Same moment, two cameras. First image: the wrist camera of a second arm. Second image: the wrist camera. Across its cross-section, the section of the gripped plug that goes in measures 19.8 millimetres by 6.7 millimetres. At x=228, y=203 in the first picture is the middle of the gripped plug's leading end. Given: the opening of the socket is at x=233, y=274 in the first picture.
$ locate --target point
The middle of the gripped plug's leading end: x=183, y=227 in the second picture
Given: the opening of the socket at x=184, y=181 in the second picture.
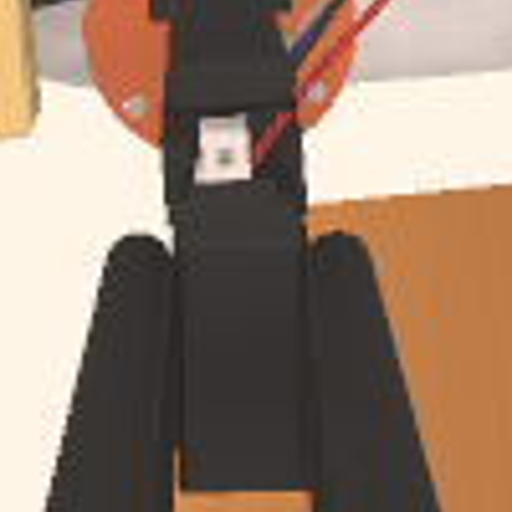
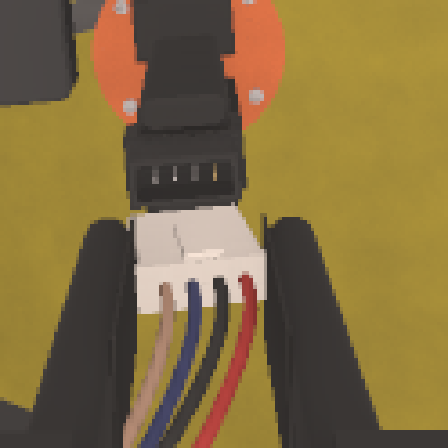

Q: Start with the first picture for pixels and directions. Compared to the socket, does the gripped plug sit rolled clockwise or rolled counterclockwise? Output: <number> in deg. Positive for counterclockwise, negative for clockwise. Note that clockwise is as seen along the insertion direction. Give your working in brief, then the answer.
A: Across its leading end, its midline runs from x=204, y=204 to x=251, y=201
Matched to the socket, that would run from x=204, y=203 to x=251, y=202
So it's rolled about 2° clockwise
Answer: -2
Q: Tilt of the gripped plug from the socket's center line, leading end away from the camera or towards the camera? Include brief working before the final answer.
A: Leading end at x=228, y=203
20 mm back along its center line: x=225, y=178
If it were straight, that would be at x=224, y=158
The difference has a component of 20.4 px away from the camera
At about 6.39 px/mm, that's 20.4 / 6.39 = 3.2 mm
Its back end leans asin(3.2 / 20) = 9° that way, so its leading end points towards the camera
Answer: Towards
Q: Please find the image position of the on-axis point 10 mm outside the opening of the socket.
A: x=230, y=243
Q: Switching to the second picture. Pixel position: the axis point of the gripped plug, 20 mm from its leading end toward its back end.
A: x=202, y=275
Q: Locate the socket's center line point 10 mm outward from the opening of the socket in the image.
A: x=184, y=198
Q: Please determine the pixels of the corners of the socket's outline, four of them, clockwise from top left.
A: x=134, y=167, x=232, y=159, x=235, y=194, x=137, y=202
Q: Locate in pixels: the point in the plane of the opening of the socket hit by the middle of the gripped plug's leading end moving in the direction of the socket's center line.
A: x=184, y=181
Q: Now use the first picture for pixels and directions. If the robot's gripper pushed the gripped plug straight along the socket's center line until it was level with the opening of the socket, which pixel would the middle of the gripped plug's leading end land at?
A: x=234, y=274
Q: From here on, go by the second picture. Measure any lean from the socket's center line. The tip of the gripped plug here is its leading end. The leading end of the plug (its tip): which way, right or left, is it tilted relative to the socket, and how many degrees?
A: Left, 9°
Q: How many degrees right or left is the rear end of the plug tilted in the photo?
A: 9° right.
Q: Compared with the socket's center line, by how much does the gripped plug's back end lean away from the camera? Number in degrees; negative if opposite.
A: -1
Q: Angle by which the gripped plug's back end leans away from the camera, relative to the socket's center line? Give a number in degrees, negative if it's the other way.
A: -1
